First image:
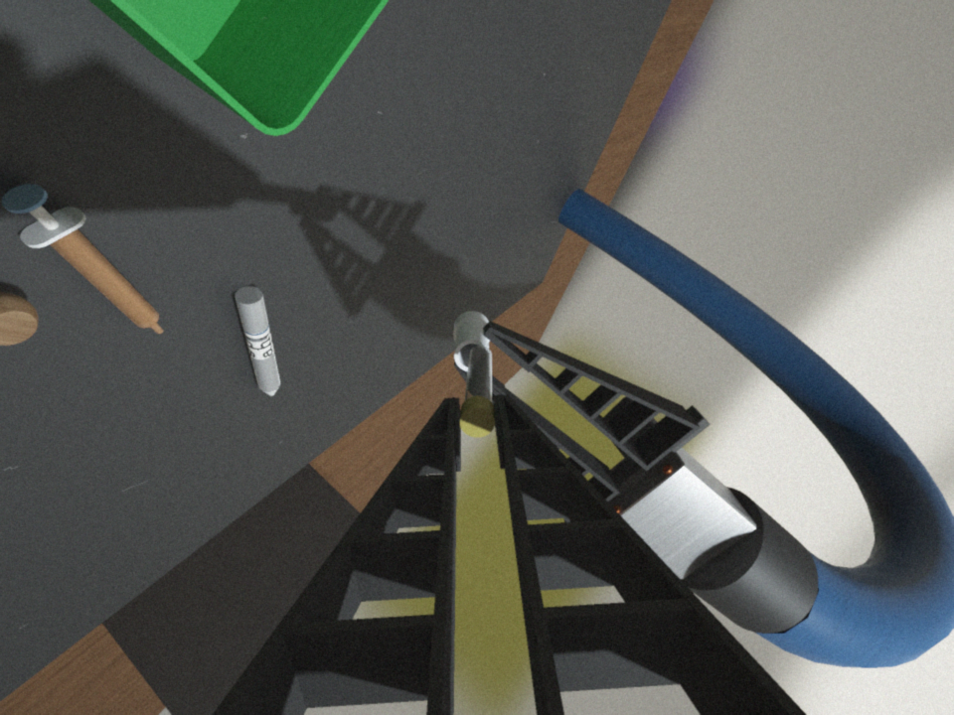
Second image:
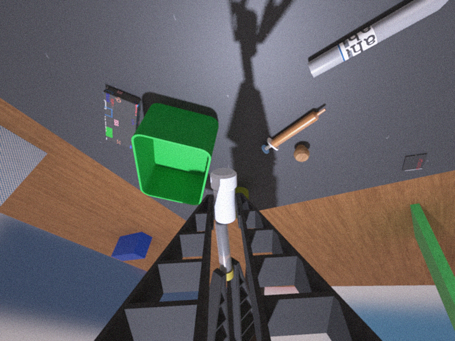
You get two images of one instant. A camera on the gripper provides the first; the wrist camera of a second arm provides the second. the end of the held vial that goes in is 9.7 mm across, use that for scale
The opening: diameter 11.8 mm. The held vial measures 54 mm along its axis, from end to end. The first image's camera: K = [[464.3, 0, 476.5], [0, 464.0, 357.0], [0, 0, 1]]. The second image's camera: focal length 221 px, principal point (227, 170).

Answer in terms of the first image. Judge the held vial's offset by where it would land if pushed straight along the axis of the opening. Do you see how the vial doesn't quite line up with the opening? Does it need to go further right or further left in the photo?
It needs to go further left.
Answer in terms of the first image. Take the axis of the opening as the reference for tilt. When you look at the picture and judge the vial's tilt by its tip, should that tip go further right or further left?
The tip should go further left.
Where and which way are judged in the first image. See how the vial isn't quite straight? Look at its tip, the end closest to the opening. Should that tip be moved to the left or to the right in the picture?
Left
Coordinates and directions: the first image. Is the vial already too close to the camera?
Yes
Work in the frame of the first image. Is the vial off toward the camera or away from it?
toward
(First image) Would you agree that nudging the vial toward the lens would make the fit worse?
Yes
